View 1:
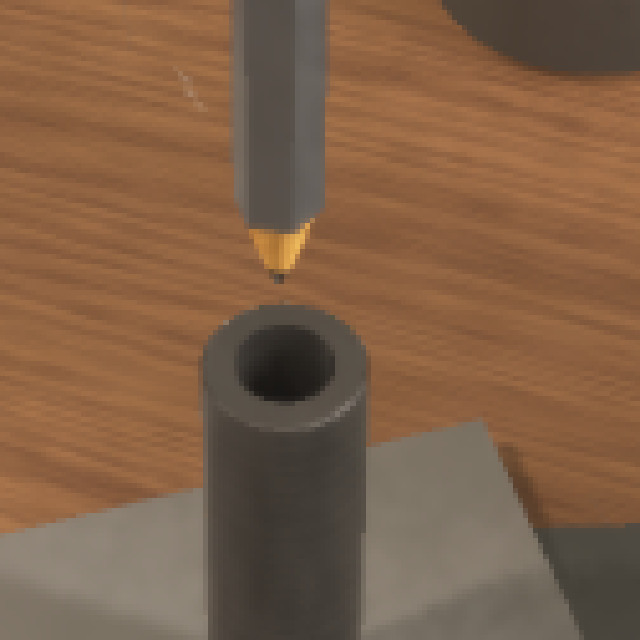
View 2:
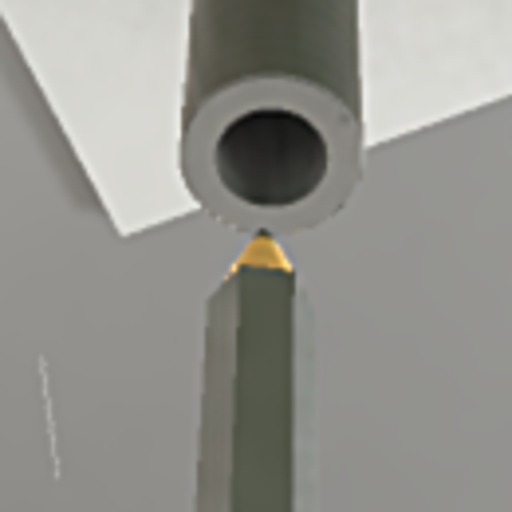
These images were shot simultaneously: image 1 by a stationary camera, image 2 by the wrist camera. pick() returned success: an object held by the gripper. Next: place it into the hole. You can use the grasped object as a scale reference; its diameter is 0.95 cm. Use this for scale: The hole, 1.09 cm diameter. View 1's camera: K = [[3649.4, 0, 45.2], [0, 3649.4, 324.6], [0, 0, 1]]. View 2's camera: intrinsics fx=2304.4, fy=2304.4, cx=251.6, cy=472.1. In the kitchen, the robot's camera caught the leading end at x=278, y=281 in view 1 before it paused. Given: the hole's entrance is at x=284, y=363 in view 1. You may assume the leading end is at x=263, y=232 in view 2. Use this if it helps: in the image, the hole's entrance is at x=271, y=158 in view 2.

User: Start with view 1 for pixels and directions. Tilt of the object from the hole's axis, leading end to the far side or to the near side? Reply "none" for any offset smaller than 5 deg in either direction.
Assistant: none
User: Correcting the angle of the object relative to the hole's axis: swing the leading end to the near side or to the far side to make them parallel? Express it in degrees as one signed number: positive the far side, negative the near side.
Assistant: 0
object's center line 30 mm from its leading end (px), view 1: x=278, y=76
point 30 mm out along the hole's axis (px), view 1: x=284, y=169
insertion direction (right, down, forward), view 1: [0.05, 0.66, 0.75]
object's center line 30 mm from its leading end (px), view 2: x=258, y=428
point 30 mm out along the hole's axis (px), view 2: x=267, y=334
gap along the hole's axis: 13 mm
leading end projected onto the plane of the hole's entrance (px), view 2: x=265, y=160
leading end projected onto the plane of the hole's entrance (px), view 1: x=278, y=364
